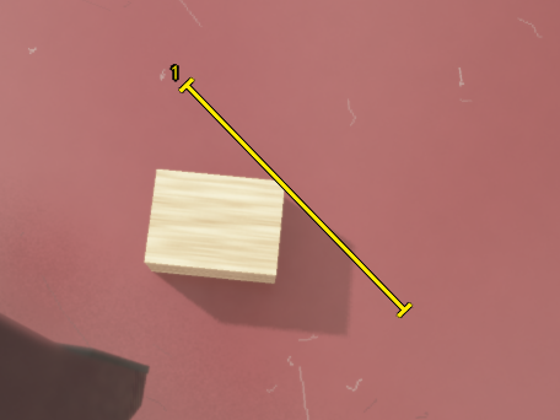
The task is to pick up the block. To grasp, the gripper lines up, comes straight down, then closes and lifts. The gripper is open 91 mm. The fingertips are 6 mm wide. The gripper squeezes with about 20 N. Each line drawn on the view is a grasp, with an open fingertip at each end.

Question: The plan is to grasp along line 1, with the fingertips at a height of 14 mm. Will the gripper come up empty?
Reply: Yes.
